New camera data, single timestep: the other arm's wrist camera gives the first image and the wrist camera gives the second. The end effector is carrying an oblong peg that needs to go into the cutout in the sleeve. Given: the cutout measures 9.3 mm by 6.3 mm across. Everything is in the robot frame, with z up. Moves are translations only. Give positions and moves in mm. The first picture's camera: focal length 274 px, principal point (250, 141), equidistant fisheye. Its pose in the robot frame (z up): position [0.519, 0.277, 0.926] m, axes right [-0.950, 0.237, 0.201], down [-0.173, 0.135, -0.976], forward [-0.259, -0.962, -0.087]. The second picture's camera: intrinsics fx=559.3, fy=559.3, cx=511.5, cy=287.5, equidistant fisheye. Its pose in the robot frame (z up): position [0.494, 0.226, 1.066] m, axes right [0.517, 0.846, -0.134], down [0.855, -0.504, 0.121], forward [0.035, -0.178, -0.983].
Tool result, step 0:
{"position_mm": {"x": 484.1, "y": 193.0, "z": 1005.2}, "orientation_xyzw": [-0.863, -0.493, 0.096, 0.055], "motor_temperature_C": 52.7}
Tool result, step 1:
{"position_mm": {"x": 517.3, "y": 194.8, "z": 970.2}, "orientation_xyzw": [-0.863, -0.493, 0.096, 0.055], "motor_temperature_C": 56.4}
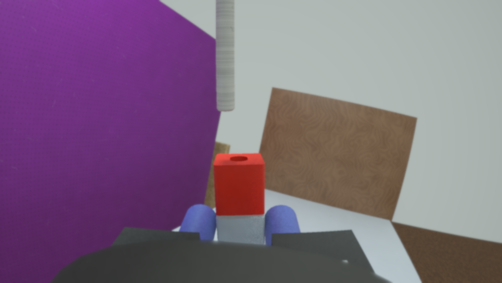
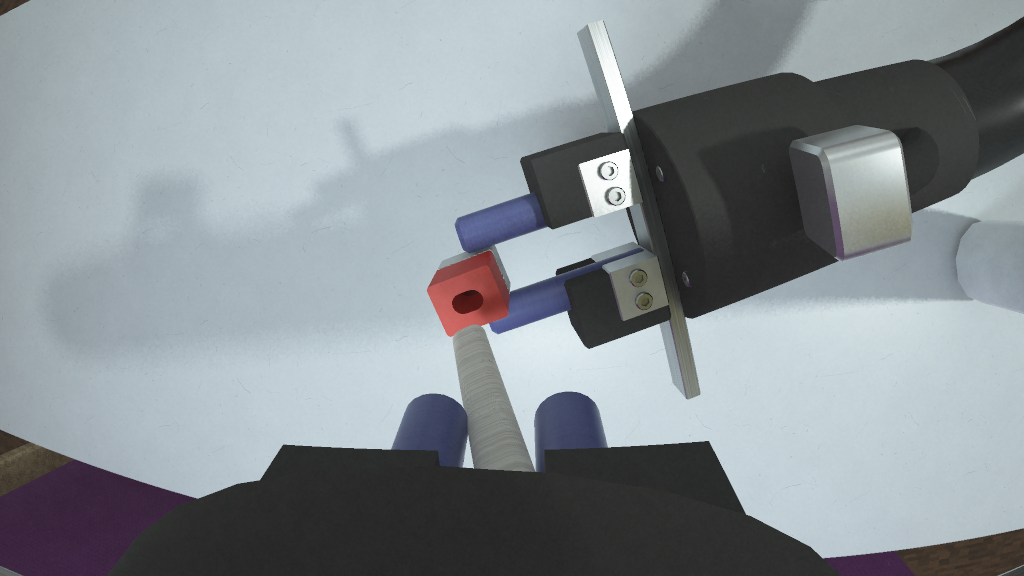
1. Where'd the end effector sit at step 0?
{"x": 484.1, "y": 193.0, "z": 1005.2}
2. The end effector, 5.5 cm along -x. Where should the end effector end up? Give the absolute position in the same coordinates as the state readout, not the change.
{"x": 462.3, "y": 194.8, "z": 970.2}
